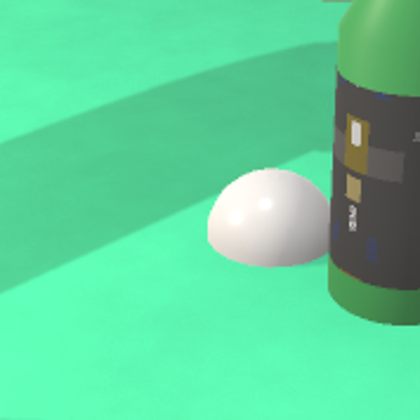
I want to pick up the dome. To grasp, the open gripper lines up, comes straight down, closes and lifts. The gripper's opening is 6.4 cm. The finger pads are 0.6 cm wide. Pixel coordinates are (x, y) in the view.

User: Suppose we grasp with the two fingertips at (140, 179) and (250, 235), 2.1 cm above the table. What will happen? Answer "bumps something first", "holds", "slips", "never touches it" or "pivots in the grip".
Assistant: never touches it
